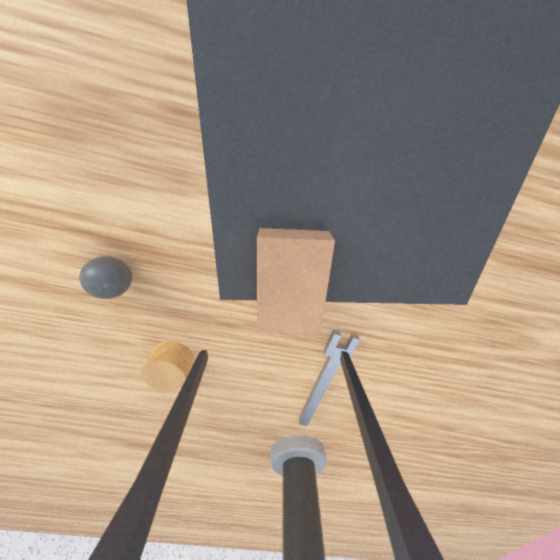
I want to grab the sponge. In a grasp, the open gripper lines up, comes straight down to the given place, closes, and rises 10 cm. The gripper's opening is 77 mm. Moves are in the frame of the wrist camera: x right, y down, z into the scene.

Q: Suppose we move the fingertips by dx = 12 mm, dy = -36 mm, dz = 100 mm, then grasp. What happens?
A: It's held firmly, and lifts cleanly.
